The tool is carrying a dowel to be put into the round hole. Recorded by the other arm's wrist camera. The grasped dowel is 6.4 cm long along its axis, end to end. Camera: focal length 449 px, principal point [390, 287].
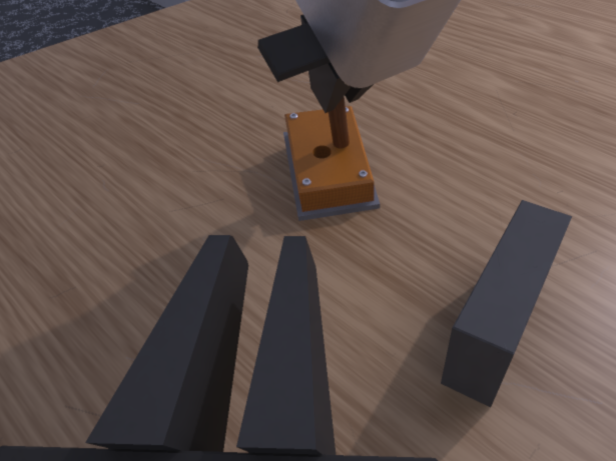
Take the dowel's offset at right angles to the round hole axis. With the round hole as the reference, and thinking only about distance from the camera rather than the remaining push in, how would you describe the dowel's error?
Further from the camera than the target

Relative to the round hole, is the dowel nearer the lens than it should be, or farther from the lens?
Farther

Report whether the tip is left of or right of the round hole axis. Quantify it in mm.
right, 12 mm

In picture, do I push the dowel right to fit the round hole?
No

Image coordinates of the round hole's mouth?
[321, 151]

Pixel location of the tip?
[341, 142]

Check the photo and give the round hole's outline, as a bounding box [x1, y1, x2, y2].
[312, 145, 331, 158]

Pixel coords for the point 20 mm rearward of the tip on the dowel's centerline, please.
[337, 114]

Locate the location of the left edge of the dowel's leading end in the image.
[332, 143]

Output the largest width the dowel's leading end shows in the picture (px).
17 px

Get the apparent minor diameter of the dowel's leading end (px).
11 px

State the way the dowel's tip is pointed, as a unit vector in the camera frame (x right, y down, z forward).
[0.01, 0.51, 0.86]

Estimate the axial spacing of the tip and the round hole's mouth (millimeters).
2 mm

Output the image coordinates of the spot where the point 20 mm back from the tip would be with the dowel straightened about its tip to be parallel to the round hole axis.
[339, 114]

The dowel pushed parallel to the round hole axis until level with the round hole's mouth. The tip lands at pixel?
[341, 144]
